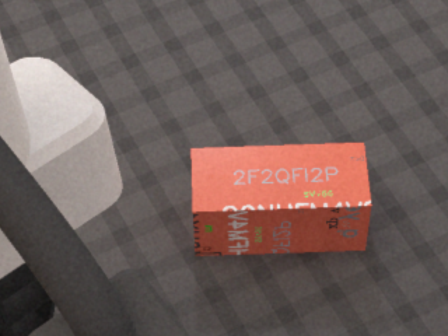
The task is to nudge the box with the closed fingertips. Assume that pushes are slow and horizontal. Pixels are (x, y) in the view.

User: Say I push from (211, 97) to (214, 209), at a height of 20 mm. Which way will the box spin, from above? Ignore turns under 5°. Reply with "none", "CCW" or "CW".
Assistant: CCW
